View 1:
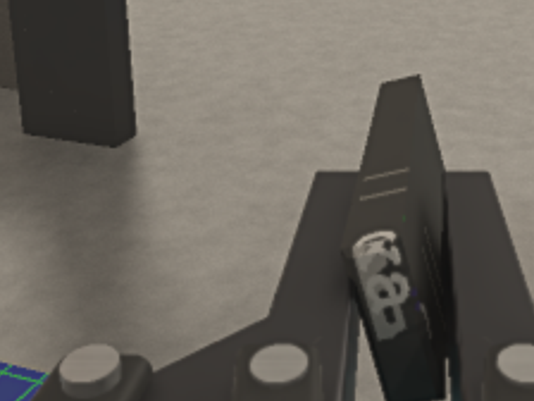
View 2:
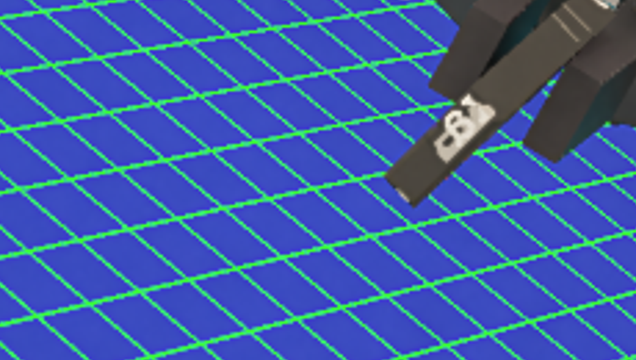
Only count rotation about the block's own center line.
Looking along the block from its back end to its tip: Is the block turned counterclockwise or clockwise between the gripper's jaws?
Counterclockwise
